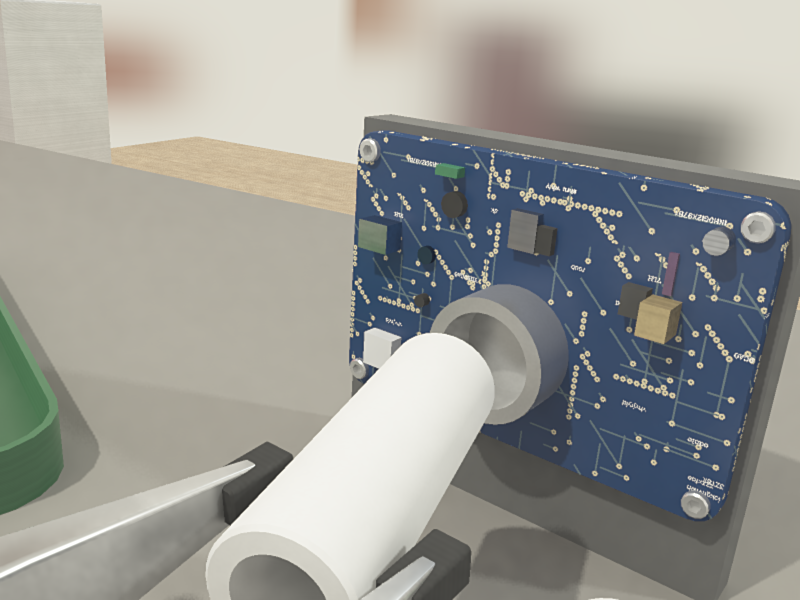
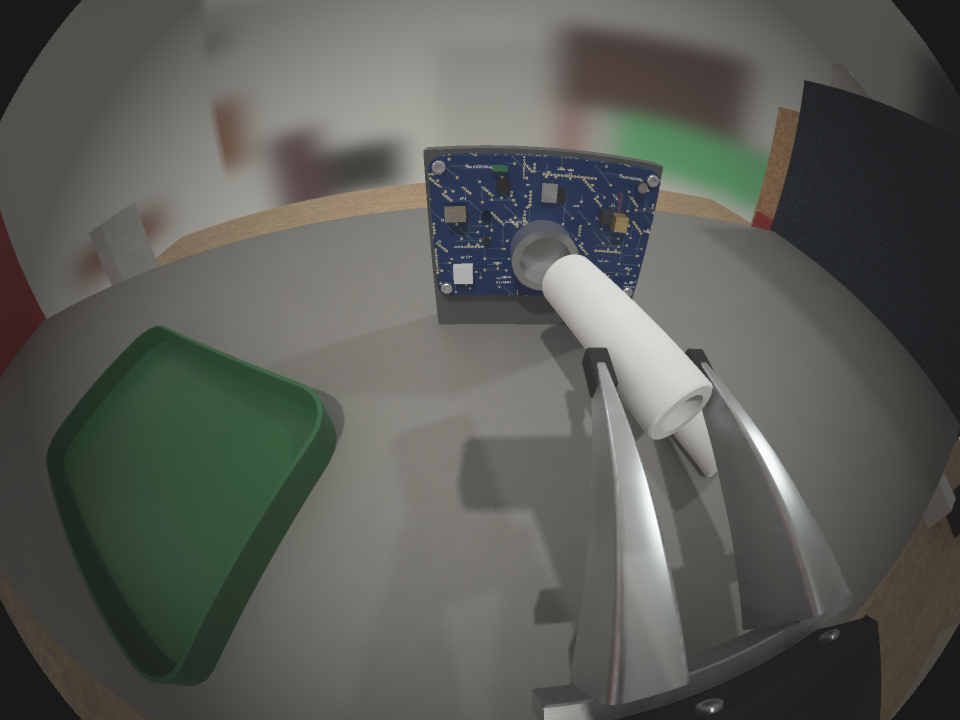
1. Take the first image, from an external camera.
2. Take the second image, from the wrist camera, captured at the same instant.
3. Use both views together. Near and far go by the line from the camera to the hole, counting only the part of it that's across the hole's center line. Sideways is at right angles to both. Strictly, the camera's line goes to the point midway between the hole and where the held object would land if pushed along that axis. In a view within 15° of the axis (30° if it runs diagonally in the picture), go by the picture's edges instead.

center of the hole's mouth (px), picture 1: (481, 361)
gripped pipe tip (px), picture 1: (440, 385)
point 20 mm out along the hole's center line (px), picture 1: (437, 385)
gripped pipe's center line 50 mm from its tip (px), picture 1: (353, 503)
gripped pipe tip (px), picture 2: (568, 280)
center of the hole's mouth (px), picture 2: (545, 261)
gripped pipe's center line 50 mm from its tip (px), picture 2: (636, 355)
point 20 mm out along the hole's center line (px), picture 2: (552, 281)
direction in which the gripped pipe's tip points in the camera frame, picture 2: [-0.30, -0.66, 0.69]
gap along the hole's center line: 27.2 mm
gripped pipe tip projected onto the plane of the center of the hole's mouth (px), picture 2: (557, 253)
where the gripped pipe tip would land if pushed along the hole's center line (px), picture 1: (501, 351)
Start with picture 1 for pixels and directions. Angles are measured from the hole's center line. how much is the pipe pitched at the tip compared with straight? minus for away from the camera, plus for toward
-13°
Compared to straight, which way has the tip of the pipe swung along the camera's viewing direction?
Away from the camera
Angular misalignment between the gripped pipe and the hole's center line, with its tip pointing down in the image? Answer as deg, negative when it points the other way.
-12
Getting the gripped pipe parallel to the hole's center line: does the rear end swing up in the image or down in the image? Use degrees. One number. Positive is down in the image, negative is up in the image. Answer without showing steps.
-12
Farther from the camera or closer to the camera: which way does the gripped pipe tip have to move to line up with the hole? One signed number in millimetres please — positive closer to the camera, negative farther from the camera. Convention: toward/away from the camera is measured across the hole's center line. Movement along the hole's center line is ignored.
-7.3
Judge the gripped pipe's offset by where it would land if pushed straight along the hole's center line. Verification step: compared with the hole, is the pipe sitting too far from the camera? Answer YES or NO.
NO
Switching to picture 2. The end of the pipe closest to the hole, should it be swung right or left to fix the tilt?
It should be swung right.
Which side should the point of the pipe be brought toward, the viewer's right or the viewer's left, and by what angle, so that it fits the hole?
The viewer's right, 16°
